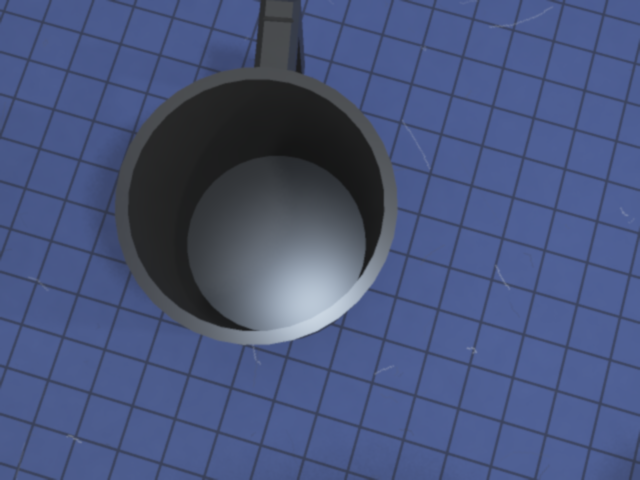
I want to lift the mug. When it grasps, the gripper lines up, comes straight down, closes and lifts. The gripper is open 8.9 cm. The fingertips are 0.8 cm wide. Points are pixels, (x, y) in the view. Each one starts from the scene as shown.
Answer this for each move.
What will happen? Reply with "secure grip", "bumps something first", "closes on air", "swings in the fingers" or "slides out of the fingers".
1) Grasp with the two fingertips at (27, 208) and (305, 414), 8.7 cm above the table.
closes on air
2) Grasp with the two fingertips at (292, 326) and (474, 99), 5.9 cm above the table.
bumps something first
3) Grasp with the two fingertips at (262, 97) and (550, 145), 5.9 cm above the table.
bumps something first
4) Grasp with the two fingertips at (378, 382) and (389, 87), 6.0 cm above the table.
slides out of the fingers
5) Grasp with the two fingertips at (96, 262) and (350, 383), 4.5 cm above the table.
slides out of the fingers
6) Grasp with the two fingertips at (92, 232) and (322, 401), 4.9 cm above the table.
slides out of the fingers
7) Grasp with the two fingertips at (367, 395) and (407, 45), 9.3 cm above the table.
closes on air
